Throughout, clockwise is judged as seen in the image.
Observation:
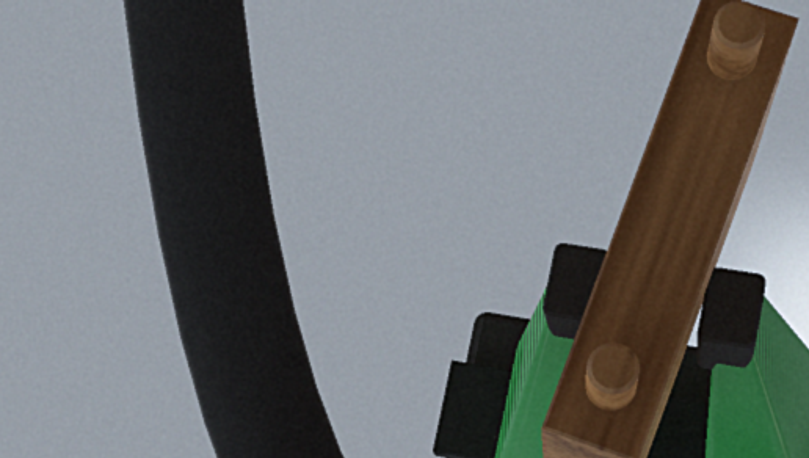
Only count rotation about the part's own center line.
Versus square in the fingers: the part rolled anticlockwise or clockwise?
clockwise

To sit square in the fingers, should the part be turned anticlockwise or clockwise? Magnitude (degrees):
anticlockwise, 9.1 degrees
